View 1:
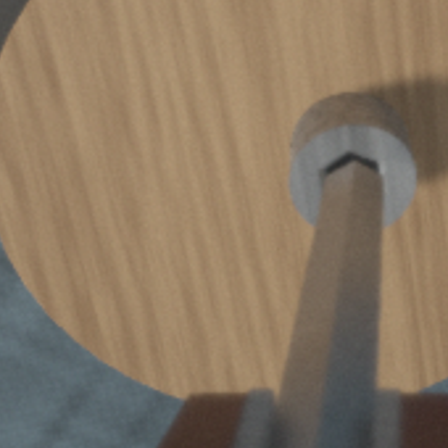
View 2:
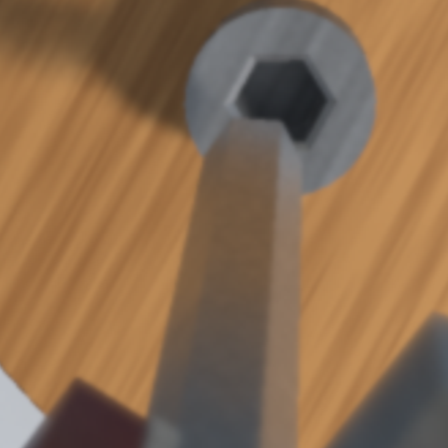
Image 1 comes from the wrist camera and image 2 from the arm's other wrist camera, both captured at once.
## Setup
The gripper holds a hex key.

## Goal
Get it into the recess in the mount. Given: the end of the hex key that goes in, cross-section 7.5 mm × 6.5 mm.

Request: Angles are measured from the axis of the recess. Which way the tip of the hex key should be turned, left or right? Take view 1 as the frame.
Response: It should be turned to the left.
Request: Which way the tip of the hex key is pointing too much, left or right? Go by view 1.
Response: It points too much to the right.
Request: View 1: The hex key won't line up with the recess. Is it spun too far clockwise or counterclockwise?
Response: It's spun 6° too far clockwise.
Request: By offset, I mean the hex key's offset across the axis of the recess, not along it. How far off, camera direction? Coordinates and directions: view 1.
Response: 3.4 mm too close to the camera.
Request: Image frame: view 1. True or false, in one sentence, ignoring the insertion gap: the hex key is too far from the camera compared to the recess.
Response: False, it is not too far from the camera.
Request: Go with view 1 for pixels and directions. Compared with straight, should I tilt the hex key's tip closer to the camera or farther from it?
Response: Closer to the camera.
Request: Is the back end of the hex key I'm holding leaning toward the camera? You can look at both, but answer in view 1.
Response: Yes.
